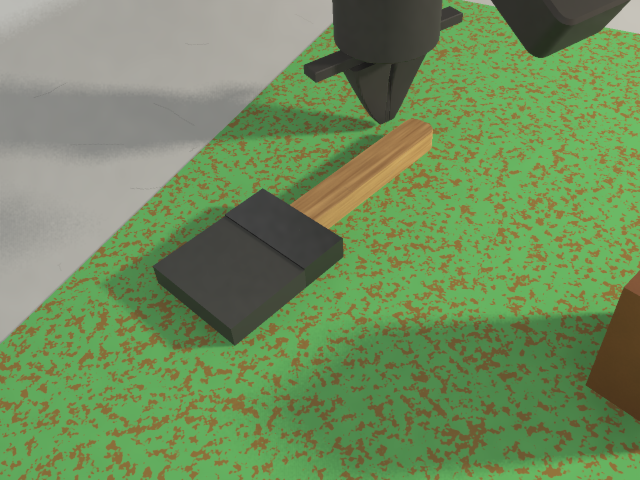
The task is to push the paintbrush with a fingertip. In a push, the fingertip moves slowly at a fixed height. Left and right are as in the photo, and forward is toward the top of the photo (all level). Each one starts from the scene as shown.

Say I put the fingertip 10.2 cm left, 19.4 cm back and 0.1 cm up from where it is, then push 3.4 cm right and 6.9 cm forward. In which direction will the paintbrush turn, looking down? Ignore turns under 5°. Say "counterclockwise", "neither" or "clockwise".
neither

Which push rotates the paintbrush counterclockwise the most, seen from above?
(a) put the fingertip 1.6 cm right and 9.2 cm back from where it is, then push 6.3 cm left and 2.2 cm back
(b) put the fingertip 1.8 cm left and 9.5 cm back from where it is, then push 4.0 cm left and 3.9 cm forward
(b)

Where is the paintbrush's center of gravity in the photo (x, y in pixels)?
(294, 227)

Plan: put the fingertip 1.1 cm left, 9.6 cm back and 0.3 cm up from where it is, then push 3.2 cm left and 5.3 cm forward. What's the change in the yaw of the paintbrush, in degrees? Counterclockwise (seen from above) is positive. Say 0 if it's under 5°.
28

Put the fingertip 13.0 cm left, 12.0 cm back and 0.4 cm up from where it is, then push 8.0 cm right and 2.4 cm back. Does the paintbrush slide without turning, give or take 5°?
No

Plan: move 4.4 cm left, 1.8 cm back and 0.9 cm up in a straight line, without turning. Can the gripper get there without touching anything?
Yes.

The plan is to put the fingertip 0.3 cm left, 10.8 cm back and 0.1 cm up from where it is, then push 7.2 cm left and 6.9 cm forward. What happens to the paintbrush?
It slides, and turns counterclockwise by about 45° (seen from above).

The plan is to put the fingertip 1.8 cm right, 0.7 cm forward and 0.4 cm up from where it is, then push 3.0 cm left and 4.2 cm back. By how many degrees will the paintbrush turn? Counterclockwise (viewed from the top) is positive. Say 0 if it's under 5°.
0

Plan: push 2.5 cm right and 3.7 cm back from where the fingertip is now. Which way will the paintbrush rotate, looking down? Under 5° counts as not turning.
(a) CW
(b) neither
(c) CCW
a

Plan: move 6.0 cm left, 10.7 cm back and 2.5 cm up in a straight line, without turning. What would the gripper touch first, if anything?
Nothing

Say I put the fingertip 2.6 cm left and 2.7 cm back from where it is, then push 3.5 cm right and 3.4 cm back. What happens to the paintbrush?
It slides, and turns clockwise by about 20° (seen from above).

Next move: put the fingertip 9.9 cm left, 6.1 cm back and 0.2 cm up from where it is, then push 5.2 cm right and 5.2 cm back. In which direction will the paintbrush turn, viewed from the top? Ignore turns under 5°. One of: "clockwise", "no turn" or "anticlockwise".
anticlockwise
